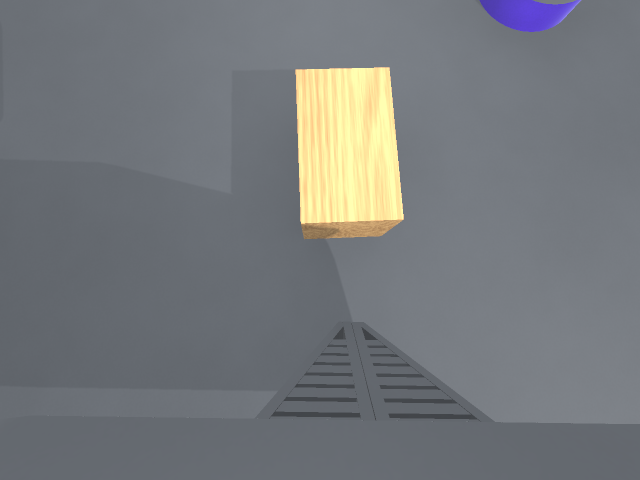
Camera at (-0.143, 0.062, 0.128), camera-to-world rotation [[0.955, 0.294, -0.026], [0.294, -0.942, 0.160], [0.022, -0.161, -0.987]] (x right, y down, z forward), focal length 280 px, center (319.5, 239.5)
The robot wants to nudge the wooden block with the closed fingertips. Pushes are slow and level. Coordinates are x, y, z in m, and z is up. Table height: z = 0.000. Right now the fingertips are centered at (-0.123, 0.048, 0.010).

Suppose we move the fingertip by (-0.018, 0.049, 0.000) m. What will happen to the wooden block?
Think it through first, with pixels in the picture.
The push goes from (350, 333) to (341, 208).
In the picture, it goes mostly up.
The center of mass is at (342, 161). Projected to the push's height, it's at (341, 167).
The push's line passes through the center of mass.
Pushing up, through the center of mass, slides it with almost no turn.
Answer: It slides along with almost no turn.

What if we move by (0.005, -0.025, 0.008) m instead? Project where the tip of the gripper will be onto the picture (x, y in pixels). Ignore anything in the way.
(349, 409)

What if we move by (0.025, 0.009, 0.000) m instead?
(415, 329)

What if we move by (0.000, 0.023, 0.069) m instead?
(439, 266)

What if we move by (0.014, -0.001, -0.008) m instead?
(377, 342)
